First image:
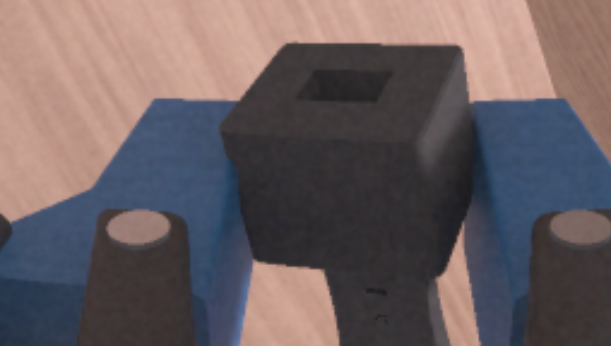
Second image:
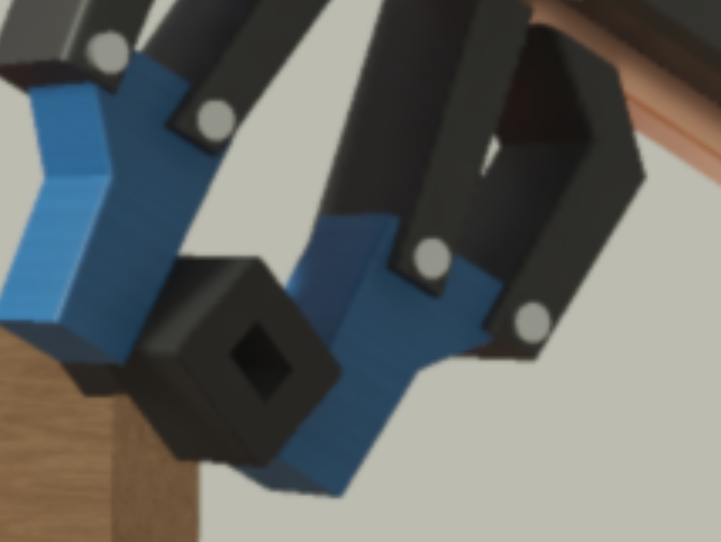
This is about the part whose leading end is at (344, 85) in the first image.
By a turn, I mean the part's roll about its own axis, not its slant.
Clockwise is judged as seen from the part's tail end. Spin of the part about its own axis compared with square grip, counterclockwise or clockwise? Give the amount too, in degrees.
Counterclockwise, 18°
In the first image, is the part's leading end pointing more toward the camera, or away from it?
Toward
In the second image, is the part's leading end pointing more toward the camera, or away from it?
Toward
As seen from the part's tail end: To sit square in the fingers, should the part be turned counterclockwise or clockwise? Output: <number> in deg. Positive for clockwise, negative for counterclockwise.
+18
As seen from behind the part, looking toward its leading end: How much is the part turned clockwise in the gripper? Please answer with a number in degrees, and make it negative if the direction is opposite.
-18
